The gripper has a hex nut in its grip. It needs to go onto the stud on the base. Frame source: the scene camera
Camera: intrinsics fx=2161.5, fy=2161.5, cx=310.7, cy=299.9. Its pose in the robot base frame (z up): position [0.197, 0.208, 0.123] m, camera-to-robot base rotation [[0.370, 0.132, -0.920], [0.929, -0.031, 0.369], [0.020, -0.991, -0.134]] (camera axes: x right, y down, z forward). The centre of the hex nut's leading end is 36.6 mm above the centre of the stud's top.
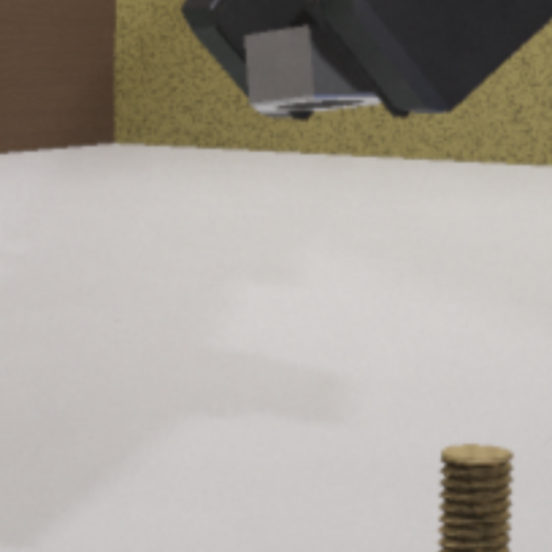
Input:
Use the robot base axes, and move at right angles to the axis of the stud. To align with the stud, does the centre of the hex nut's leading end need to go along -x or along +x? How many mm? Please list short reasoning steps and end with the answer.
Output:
Move right ≈ 16.7 mm, along [0.41, 0.91, 0.00]
Move farther from the camera ≈ 15.3 mm, along [-0.91, 0.41, 0.00]
x: 16.7 × 0.41 + 15.3 × -0.91 = -7.1 mm
Answer: -x, 7.1 mm

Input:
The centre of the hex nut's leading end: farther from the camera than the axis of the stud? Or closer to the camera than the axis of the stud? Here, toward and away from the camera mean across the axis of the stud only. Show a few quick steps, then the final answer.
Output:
Leading end at (319, 104), stud at (477, 451)
Gap along the axis ≈ 36.6 mm
Pushed straight on, it lands at (312, 477)
Its miss has a component of 31.1 px closer to the camera
Scale that way ≈ 2.04 px/mm
Offset = 31.1 / 2.04 = 15.2 mm
Answer: closer

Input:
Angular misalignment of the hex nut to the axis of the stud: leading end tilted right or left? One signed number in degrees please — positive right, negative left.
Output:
6

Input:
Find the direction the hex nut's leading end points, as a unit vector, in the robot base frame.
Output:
[0.15, 0.04, -0.99]

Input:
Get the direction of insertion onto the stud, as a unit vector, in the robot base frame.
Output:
[0.00, 0.00, -1.00]

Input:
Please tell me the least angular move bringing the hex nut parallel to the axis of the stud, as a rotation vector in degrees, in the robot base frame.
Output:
[-2, 9, 0]

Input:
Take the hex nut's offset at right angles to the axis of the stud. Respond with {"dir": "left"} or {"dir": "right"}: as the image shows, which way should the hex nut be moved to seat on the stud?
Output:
{"dir": "right"}

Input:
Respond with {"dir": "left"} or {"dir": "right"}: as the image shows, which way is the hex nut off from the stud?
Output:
{"dir": "left"}

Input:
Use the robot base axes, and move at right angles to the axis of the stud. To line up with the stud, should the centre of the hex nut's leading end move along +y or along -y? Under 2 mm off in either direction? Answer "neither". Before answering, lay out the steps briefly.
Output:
Move right ≈ 16.7 mm, along [0.41, 0.91, 0.00]
Move farther from the camera ≈ 15.3 mm, along [-0.91, 0.41, 0.00]
y: 16.7 × 0.91 + 15.3 × 0.41 = 21.5 mm
Answer: +y

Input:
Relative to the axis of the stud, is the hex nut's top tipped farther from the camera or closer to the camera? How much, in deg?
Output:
farther, 7 deg

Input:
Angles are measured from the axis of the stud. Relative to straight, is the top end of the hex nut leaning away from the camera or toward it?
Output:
It leans 7 degrees away from the camera.

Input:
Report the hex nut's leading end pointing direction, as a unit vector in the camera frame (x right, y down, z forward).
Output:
[0.07, 1.00, 0.01]

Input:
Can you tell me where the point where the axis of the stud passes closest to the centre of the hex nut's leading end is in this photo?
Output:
(487, 102)

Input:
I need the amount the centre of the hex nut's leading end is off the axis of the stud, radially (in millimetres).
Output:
22.7 mm
